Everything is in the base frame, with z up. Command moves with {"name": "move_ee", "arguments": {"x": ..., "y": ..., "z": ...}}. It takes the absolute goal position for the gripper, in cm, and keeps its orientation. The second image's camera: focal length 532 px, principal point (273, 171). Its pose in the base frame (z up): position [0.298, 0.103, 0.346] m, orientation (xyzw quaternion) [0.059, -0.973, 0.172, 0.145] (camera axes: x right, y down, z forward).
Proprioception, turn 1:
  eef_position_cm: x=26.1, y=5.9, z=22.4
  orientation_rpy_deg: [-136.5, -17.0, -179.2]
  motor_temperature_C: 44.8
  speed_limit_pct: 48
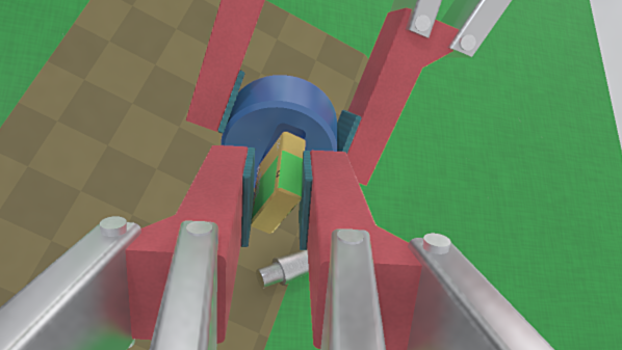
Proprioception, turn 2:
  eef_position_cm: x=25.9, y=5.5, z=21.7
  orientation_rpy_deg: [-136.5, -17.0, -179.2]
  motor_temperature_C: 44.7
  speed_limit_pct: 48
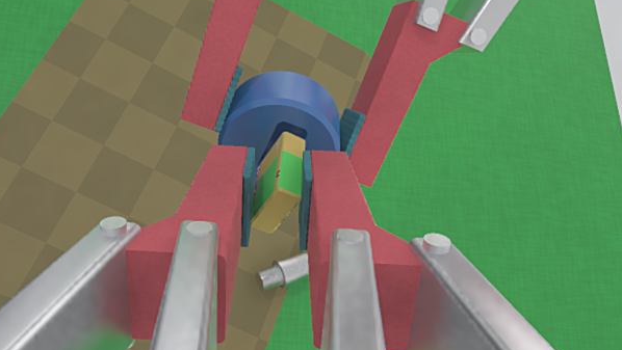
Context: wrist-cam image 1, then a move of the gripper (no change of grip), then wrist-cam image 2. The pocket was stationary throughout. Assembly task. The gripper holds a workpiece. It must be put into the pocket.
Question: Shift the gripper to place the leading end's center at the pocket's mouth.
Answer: {"name": "move_ee", "arguments": {"x": 25.9, "y": 5.3, "z": 21.6}}

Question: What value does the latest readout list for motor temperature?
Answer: 44.7 C

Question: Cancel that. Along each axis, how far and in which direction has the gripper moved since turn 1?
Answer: x=-0.2, y=-0.4, z=-0.7
